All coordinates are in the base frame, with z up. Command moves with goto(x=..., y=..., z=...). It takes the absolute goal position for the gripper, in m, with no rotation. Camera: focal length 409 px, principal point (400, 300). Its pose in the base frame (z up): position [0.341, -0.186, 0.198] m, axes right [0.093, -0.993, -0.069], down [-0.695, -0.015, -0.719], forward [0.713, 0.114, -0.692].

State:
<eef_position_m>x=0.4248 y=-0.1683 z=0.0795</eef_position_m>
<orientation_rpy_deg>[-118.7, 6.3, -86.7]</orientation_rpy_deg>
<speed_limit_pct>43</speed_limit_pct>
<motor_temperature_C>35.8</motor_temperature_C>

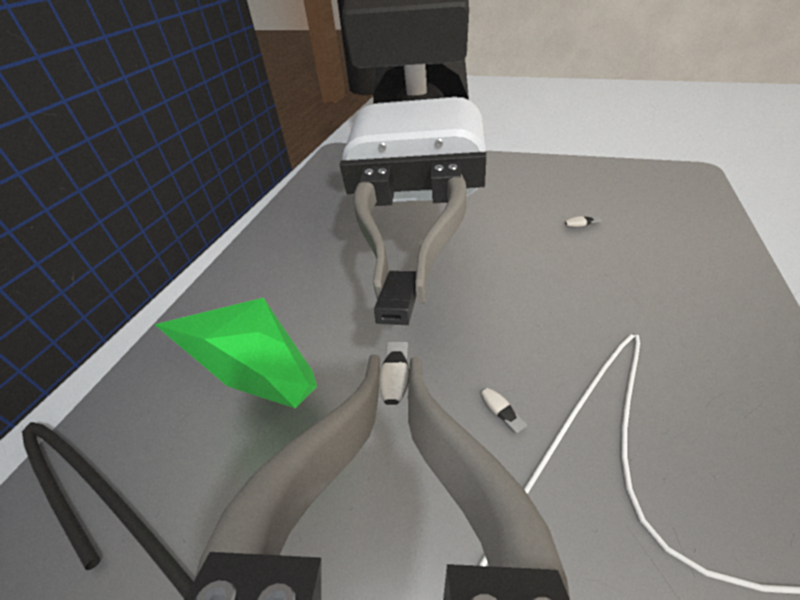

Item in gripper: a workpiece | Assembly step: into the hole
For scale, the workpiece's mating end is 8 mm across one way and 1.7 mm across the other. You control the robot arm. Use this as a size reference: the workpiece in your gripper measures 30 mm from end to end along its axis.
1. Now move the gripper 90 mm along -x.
goto(x=0.3348, y=-0.1683, z=0.0795)
